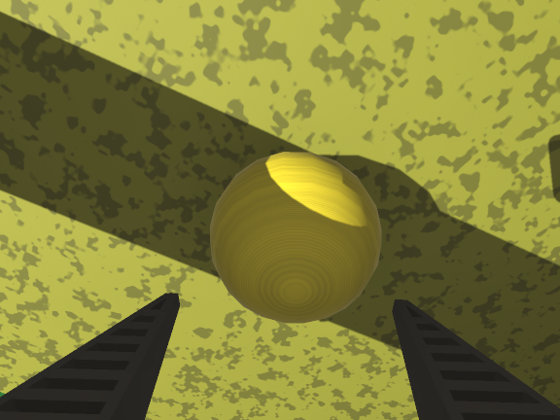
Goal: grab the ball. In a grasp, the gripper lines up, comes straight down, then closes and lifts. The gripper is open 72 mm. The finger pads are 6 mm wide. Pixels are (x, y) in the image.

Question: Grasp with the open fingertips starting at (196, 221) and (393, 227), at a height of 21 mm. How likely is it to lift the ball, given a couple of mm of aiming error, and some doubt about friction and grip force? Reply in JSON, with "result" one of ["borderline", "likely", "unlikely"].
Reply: {"result": "likely"}
